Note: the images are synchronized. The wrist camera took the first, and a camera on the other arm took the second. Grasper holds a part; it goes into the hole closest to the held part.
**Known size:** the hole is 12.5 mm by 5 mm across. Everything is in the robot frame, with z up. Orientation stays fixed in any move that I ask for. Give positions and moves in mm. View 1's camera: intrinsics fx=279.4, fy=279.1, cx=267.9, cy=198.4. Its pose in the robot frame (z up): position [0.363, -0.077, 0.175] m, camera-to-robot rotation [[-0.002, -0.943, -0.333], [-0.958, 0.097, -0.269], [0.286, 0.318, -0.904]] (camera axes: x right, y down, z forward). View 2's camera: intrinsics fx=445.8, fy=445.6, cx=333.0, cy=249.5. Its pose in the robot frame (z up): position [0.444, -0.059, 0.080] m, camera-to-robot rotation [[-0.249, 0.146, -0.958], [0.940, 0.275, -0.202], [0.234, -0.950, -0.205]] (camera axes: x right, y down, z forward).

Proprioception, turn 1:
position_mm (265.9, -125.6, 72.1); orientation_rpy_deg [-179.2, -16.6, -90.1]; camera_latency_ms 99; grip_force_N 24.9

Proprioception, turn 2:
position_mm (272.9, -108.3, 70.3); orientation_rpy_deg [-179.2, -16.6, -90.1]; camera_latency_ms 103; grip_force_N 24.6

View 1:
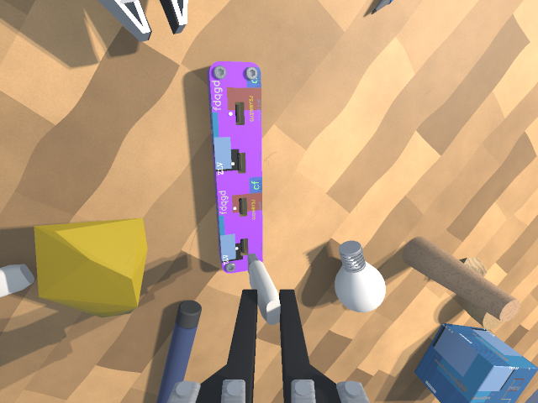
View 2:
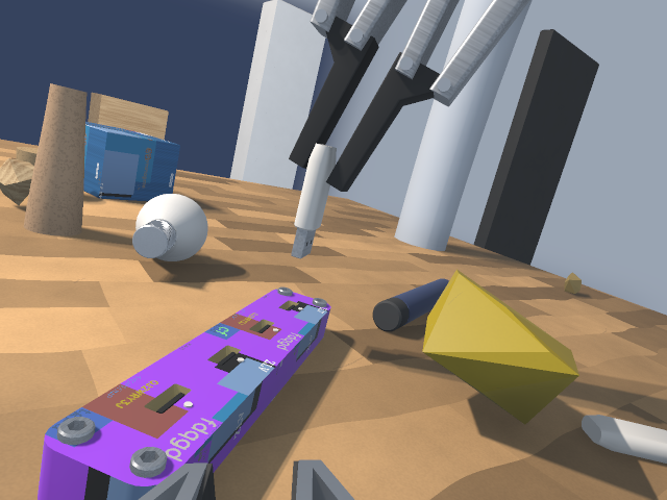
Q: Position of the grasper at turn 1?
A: (265.9, -125.6, 72.1)
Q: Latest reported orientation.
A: [-179.2, -16.6, -90.1]
